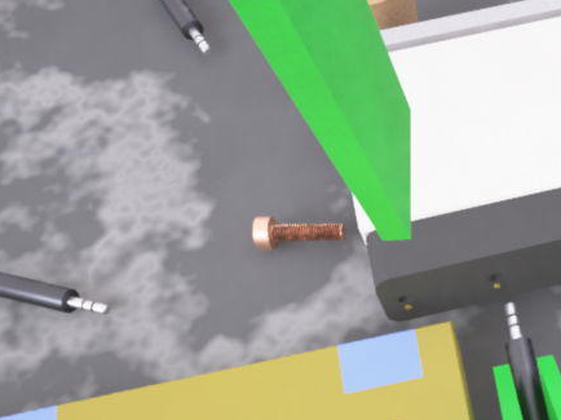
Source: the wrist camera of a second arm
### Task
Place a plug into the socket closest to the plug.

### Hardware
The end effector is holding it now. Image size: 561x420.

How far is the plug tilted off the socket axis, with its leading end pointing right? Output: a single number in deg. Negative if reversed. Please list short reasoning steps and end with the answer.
Leading end at (509, 304)
30 mm back along its center line: (528, 391)
If it were straight, that would be at (532, 390)
The difference has a component of 4.0 px left
At about 3.35 px/mm, that's 4.0 / 3.35 = 1.2 mm
Its back end leans asin(1.2 / 30) = 2° that way, so its leading end points right
Answer: 2
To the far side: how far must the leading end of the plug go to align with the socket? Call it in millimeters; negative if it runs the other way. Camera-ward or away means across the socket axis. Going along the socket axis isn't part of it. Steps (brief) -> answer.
Leading end at (509, 304), socket at (495, 277)
Gap along the axis ≈ 8.4 mm
Pushed straight in, it lands at (503, 281)
Its miss has a component of 5.8 px to the far side
Scale that way ≈ 1.62 px/mm
Offset = 5.8 / 1.62 = 3.6 mm
Answer: -3.6
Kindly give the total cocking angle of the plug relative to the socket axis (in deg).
2
